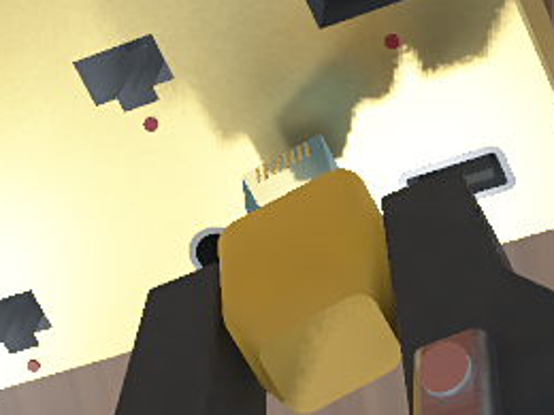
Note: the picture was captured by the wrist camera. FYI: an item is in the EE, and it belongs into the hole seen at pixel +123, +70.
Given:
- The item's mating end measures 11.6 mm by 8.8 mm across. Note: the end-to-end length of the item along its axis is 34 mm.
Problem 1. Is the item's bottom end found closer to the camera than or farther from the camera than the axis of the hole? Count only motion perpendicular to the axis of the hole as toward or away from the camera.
farther

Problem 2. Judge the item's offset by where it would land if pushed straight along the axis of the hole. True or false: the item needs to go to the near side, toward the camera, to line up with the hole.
True

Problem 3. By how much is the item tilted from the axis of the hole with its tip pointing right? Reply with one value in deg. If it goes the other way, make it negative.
-11

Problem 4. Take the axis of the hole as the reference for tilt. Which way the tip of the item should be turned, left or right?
It should be turned to the right.

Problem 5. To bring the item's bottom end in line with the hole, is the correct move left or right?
left

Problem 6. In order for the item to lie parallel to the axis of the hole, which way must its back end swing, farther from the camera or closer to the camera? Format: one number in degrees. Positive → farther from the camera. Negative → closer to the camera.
9

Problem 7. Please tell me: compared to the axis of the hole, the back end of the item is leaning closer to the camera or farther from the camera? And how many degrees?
9° closer
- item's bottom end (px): [292, 173]
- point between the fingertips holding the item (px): [322, 267]
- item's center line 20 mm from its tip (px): [312, 268]
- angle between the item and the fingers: 13°
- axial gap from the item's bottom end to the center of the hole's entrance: 0.3 cm
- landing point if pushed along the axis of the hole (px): [294, 160]
